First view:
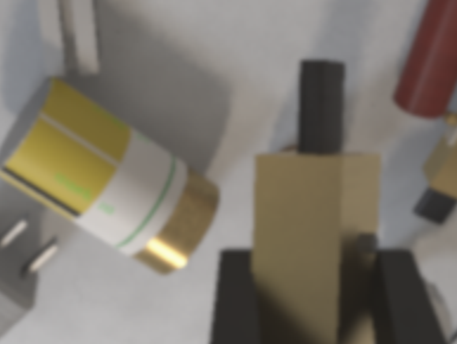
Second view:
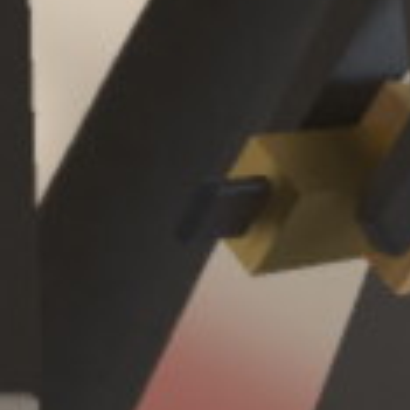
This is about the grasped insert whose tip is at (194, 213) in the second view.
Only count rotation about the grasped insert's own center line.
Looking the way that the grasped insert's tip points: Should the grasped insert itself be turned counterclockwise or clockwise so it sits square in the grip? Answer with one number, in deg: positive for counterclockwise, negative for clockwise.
-28

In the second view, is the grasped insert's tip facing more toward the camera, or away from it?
Toward

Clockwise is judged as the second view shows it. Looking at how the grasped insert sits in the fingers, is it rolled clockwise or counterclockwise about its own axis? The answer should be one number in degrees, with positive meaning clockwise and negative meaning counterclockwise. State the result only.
28
